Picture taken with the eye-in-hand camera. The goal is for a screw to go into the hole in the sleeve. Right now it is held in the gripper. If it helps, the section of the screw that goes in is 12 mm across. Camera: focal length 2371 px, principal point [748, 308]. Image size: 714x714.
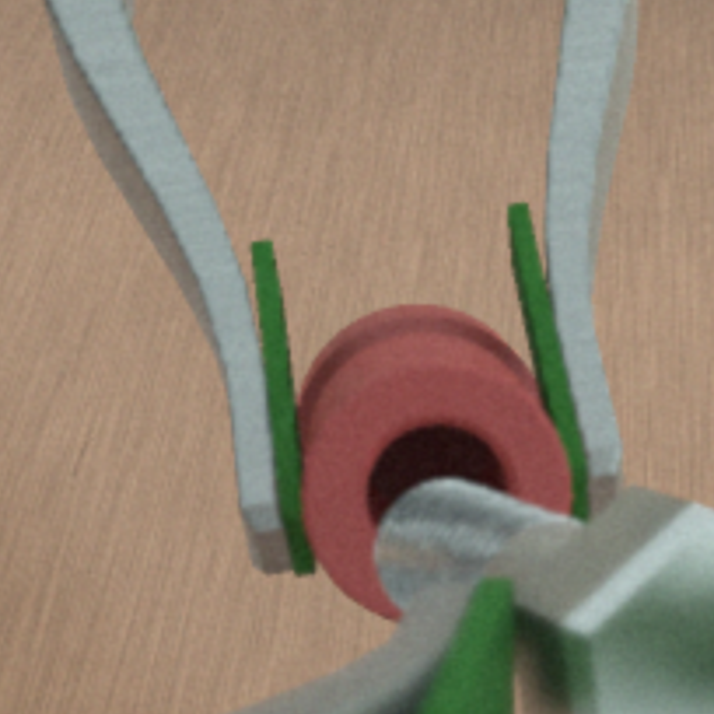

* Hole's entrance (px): [437, 496]
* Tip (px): [442, 549]
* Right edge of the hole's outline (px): [509, 494]
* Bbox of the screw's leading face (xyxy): [373, 479, 509, 619]
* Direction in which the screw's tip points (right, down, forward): [-0.42, -0.05, 0.91]
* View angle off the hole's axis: 9 degrees
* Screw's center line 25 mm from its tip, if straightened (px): [457, 608]
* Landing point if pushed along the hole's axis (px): [436, 527]
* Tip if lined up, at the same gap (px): [443, 517]
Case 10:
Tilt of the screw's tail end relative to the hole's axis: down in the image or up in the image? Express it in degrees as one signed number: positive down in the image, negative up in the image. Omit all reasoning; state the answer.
-1
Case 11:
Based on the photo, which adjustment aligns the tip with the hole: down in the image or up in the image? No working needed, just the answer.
Up
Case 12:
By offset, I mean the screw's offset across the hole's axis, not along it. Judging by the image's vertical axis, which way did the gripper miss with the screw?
Down
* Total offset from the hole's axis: 2.7 mm
